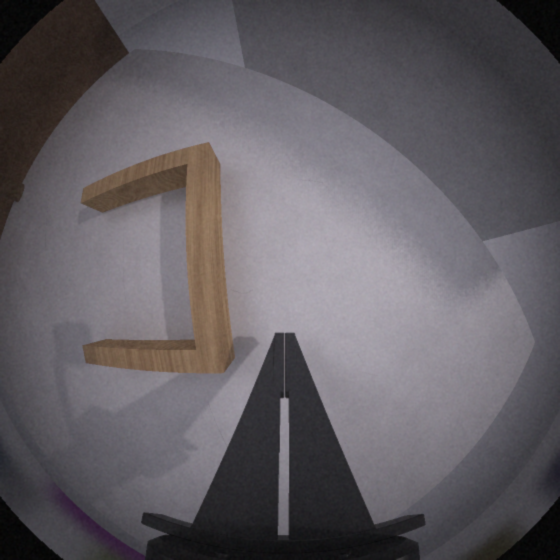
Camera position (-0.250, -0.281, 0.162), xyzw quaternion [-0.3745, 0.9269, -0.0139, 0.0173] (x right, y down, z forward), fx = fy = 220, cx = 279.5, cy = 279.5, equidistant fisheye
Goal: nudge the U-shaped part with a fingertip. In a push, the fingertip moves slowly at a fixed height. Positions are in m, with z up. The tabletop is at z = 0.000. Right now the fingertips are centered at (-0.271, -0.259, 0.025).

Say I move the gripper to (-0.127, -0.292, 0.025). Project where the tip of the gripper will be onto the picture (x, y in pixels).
(179, 166)

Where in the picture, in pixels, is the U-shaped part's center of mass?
(158, 259)

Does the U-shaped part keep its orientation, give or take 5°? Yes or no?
No
